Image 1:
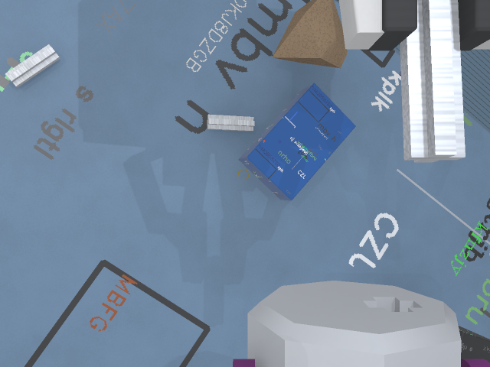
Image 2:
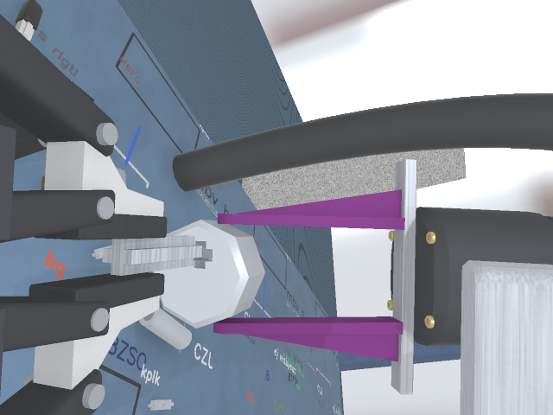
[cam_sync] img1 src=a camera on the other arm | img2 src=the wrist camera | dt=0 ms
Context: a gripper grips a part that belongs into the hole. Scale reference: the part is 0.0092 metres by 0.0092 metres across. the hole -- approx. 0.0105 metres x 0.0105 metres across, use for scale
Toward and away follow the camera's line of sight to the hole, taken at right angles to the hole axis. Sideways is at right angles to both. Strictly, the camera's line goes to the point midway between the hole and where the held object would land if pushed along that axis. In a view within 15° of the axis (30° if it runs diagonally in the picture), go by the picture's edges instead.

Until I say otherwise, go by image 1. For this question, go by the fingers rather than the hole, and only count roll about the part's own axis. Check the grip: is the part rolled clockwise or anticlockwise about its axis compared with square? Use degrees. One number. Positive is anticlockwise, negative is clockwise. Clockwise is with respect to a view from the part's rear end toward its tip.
0.0
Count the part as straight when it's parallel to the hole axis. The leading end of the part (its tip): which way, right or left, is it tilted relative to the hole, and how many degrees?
Right, 2.3°
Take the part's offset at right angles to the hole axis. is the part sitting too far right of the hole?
yes
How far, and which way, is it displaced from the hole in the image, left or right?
7.2 mm right
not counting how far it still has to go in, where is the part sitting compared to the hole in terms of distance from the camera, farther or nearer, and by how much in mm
nearer, 9.4 mm
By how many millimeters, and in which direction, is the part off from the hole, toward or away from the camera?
9.4 mm toward the camera
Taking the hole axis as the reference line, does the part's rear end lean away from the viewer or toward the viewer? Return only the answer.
away
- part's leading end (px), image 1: (434, 158)
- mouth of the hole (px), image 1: (391, 304)
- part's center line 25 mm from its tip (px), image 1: (428, 20)
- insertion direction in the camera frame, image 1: [0.00, 1.00, 0.01]
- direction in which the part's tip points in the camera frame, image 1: [0.01, 1.00, -0.08]
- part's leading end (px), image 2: (189, 250)
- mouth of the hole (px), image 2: (200, 254)
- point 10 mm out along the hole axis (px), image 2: (186, 256)
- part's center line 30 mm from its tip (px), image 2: (117, 256)
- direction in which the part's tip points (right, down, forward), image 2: [0.39, 0.05, 0.92]
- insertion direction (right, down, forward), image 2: [0.30, 0.05, 0.95]
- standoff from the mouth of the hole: 28.7 mm
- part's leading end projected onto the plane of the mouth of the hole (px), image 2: (227, 247)
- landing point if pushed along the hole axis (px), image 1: (433, 322)
